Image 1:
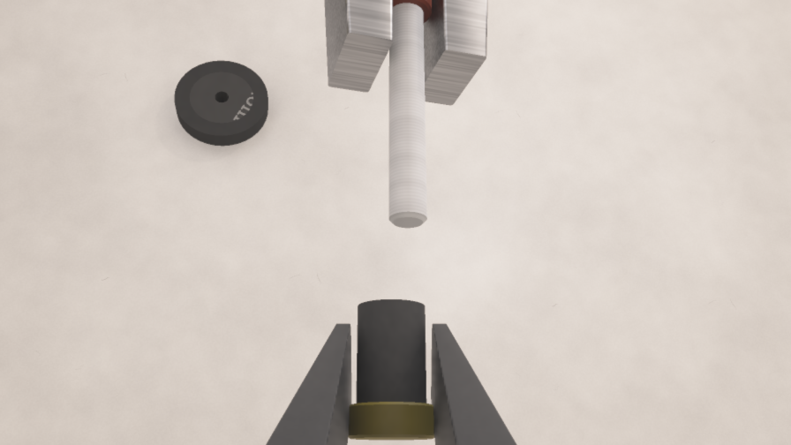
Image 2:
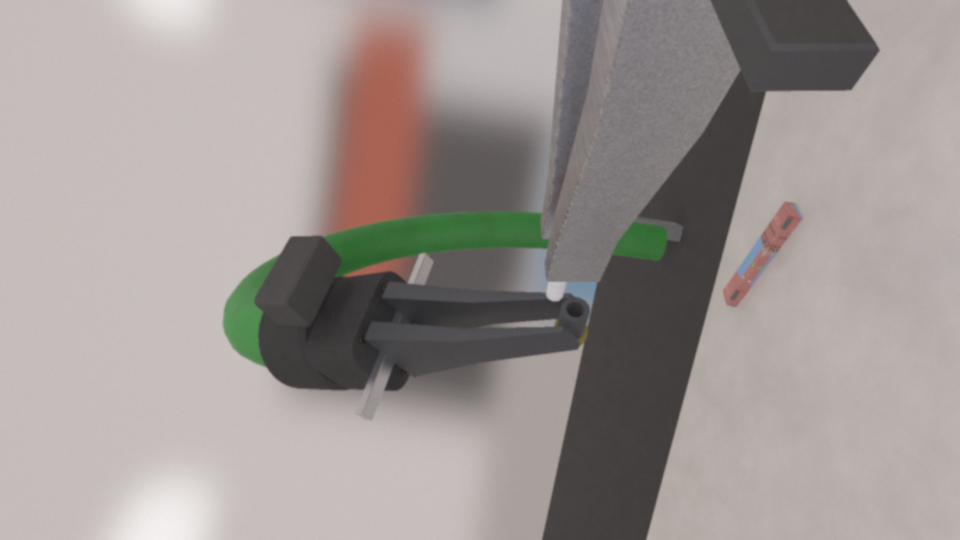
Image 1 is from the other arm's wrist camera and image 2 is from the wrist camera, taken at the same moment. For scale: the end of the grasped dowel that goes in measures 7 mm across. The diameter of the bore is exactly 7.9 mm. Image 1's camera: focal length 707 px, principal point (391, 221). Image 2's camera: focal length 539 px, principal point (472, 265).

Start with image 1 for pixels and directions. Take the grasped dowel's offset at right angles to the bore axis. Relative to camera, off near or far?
Near
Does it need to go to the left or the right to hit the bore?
left
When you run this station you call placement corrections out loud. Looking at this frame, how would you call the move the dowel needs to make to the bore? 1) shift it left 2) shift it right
1
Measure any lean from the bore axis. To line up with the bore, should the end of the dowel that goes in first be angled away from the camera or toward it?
away
